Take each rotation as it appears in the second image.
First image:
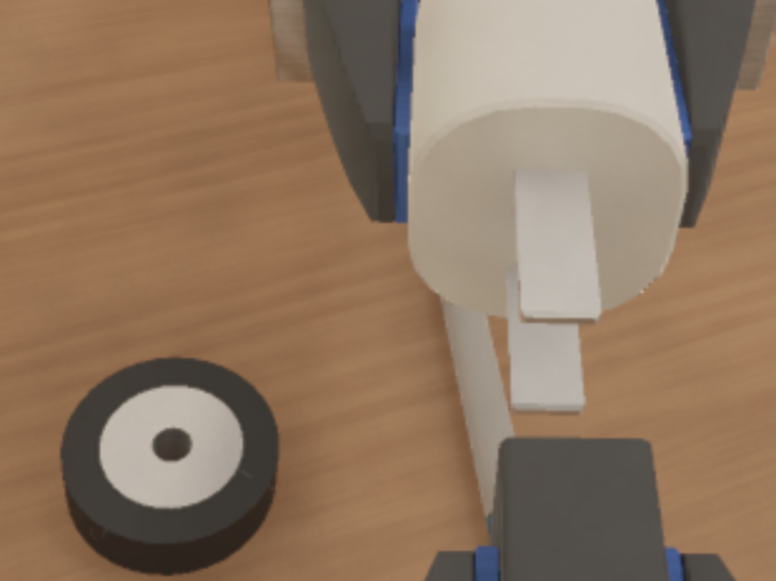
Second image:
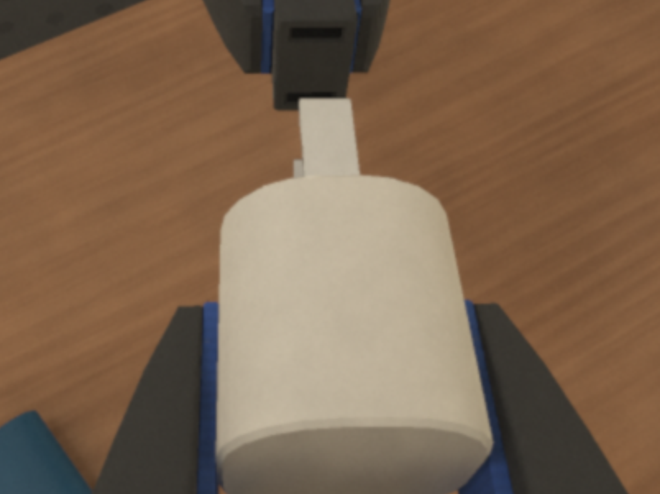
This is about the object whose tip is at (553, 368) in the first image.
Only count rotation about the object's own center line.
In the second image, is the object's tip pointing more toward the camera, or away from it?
away
